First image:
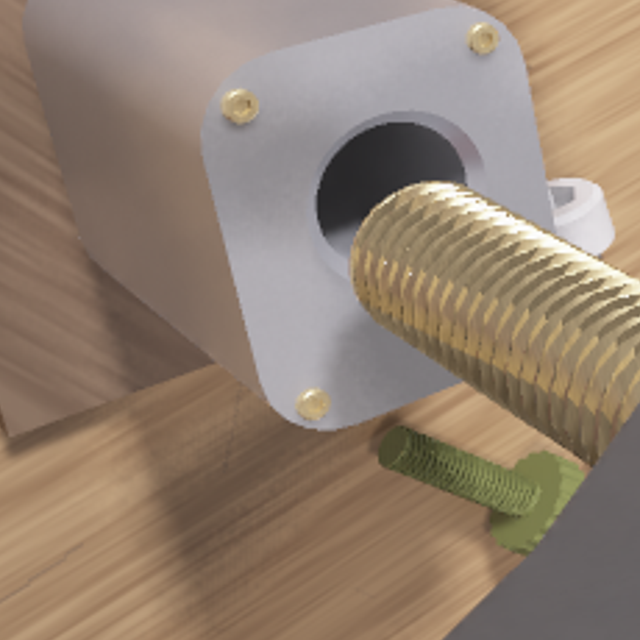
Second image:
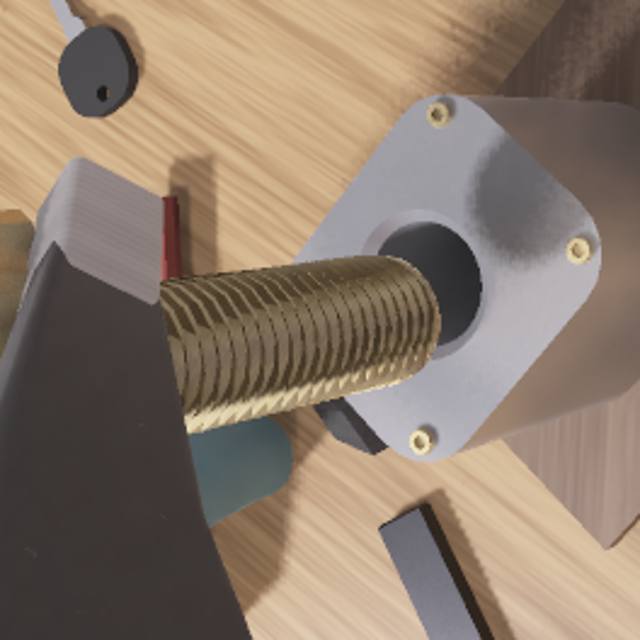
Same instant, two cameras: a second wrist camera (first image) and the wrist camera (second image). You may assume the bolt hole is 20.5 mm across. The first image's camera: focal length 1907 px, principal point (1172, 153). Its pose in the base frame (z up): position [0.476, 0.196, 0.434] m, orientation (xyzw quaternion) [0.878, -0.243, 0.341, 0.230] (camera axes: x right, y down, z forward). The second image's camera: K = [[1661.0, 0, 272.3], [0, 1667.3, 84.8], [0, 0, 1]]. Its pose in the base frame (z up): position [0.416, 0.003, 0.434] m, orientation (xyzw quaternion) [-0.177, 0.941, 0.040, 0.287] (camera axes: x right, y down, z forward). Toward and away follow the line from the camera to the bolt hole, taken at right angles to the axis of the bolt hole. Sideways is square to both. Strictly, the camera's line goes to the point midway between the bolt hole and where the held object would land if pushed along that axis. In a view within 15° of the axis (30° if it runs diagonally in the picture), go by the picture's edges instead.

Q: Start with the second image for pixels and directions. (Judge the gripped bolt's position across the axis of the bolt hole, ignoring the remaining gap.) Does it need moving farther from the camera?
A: Yes.
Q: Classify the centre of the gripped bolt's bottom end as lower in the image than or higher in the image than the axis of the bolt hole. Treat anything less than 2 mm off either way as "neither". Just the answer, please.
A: Lower
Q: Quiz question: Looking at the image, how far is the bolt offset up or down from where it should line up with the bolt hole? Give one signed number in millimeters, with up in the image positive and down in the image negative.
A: -4.3 mm
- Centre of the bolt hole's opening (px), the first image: (400, 200)
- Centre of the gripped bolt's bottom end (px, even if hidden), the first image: (424, 254)
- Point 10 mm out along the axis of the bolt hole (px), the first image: (434, 219)
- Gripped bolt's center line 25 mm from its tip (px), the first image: (521, 313)
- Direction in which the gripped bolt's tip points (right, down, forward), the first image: [-0.71, -0.24, 0.66]
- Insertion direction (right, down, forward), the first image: [-0.71, -0.24, 0.66]
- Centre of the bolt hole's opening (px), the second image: (419, 284)
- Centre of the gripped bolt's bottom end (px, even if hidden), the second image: (385, 318)
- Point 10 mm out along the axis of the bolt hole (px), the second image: (389, 289)
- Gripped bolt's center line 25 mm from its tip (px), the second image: (296, 334)
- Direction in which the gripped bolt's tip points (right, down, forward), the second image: [0.55, 0.03, 0.83]
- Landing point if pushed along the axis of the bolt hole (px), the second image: (444, 308)
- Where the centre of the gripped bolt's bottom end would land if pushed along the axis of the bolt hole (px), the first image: (359, 215)
